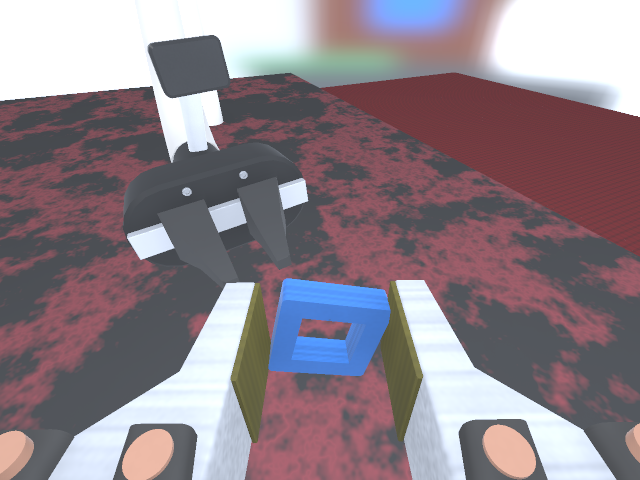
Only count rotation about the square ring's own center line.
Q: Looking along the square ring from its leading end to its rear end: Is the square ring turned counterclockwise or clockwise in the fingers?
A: Counterclockwise
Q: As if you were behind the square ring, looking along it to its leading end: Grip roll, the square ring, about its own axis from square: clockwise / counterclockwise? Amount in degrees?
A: Clockwise, 14°
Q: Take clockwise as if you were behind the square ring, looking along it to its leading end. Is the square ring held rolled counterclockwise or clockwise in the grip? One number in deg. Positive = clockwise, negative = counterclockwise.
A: 14
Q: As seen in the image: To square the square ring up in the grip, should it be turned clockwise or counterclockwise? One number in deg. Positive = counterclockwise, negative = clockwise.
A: 14
